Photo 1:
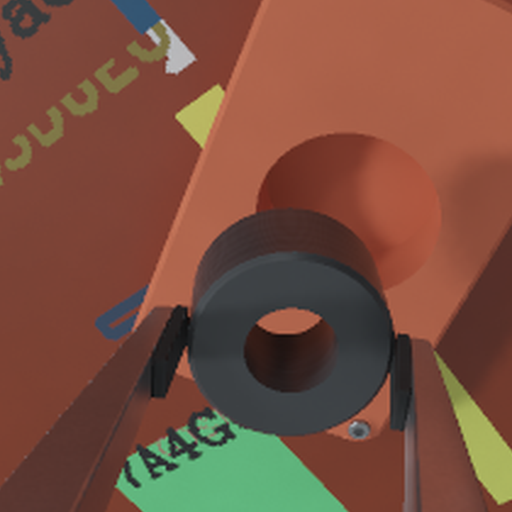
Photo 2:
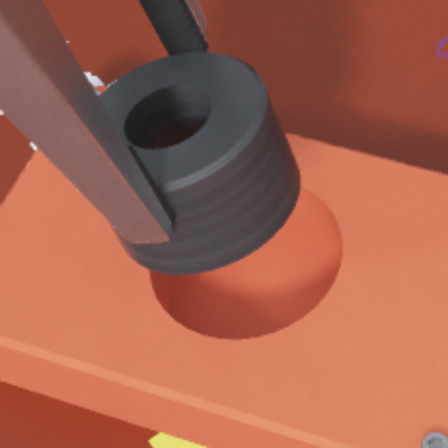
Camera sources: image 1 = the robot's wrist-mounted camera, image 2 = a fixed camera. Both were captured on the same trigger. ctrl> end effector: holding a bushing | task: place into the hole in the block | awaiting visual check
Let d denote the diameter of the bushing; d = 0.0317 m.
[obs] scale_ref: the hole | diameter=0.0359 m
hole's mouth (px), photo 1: (348, 217)
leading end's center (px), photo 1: (287, 296)
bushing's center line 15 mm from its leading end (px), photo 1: (290, 337)
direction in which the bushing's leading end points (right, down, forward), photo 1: [0.02, -0.48, 0.88]
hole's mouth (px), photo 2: (246, 255)
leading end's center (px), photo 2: (208, 200)
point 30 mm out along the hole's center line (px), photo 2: (214, 157)
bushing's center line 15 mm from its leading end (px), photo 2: (177, 137)
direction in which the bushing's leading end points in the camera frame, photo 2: [0.21, 0.68, 0.70]
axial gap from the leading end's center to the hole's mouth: 29.6 mm
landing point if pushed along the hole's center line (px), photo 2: (240, 295)
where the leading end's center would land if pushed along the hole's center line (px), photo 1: (303, 213)
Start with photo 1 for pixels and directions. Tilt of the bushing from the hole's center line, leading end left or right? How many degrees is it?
left, 7 degrees
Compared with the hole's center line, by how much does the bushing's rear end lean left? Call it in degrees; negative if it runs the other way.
-7
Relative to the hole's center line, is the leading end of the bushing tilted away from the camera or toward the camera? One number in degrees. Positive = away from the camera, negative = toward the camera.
+9
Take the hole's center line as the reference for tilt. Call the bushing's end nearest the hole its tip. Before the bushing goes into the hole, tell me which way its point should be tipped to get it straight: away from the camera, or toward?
Toward
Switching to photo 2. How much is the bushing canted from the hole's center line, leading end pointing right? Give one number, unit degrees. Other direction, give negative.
+5
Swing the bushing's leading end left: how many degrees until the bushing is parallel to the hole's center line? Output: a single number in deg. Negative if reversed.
+5
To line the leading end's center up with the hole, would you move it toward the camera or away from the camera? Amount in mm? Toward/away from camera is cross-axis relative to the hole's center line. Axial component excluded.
away, 8.1 mm
